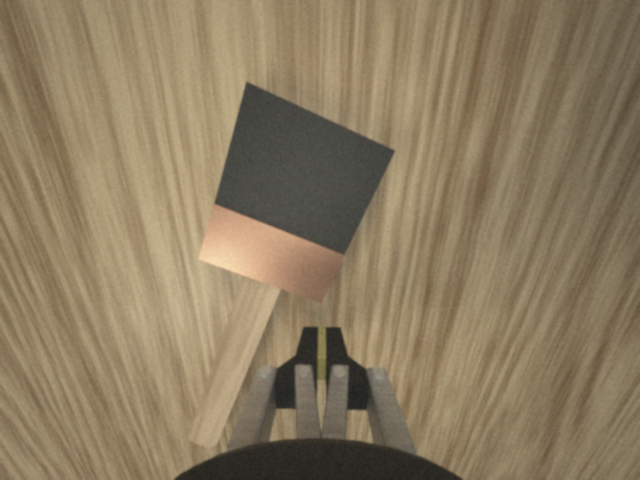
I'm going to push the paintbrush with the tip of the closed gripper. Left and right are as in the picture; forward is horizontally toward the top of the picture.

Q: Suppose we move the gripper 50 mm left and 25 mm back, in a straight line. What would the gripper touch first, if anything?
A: The paintbrush

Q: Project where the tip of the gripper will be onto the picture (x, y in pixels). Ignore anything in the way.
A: (232, 373)

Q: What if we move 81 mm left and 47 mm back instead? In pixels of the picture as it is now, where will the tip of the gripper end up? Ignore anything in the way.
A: (185, 399)
